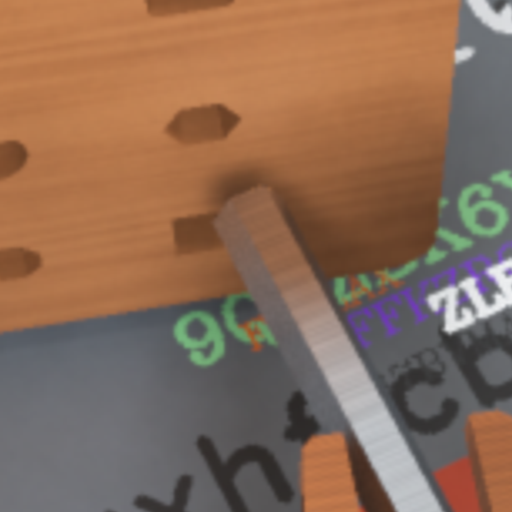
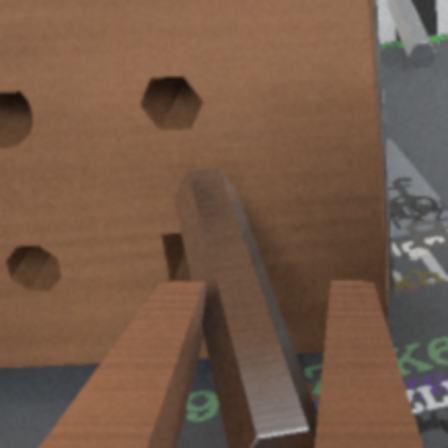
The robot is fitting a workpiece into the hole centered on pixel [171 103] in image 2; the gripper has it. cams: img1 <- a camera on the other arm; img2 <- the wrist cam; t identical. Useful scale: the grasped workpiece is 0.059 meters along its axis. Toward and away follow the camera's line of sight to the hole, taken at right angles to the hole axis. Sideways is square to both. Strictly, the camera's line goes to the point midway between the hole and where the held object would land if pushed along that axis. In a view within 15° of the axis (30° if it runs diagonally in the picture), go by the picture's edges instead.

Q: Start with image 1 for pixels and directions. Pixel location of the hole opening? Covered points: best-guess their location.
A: (202, 124)
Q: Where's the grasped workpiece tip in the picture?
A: (246, 208)
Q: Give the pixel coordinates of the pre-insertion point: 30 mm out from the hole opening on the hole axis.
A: (249, 378)
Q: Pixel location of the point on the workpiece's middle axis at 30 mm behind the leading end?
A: (366, 431)
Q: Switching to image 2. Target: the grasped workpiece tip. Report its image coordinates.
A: (205, 194)
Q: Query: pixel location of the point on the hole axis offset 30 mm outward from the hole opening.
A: (119, 203)
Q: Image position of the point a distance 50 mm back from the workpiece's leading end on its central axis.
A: (266, 404)
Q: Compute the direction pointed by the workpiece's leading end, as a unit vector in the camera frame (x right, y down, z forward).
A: [-0.26, -0.41, 0.87]
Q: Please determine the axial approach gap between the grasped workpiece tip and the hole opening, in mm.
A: 4.5 mm
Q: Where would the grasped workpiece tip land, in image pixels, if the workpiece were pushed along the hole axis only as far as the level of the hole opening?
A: (210, 180)
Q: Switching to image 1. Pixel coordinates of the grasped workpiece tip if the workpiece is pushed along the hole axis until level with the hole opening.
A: (239, 172)
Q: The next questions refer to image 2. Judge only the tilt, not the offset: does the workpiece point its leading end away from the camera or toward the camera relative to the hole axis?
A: away
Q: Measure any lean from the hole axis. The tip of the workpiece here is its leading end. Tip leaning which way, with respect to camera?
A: Away from the camera.
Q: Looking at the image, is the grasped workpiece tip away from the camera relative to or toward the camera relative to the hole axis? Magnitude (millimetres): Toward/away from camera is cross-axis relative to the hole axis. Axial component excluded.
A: away, 8.1 mm
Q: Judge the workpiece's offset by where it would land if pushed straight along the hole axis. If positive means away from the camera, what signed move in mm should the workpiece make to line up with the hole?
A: -8.1 mm
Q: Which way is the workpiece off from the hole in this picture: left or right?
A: right
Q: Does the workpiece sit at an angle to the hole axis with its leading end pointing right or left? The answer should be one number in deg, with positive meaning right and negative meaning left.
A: -13
